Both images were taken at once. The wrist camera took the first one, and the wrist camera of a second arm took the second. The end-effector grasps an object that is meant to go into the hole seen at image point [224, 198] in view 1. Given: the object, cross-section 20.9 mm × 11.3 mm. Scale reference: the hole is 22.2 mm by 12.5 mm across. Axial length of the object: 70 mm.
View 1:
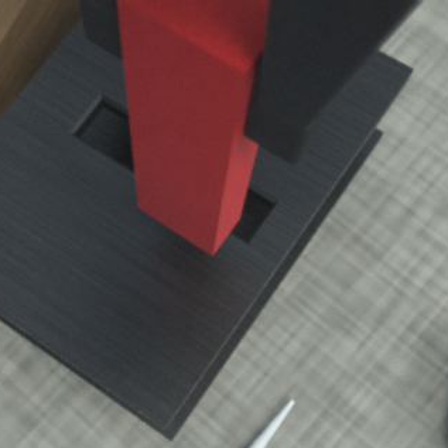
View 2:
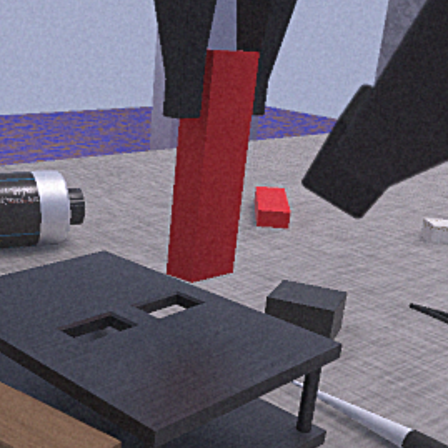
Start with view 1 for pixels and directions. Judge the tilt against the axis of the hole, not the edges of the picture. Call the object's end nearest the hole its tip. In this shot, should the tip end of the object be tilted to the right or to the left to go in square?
It should be tilted to the right.
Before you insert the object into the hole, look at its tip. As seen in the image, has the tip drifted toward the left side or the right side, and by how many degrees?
The left side, 3 degrees
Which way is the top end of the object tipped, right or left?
It's tipped right.
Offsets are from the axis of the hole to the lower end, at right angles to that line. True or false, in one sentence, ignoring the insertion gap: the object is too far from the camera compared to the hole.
False, it is not too far from the camera.
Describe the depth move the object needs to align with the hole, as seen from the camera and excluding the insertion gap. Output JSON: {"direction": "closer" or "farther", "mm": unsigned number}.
{"direction": "farther", "mm": 11.0}
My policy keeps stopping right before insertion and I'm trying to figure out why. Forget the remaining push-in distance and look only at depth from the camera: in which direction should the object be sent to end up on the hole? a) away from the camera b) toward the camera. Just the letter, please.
a
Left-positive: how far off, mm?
8.6 mm
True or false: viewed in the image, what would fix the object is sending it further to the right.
True
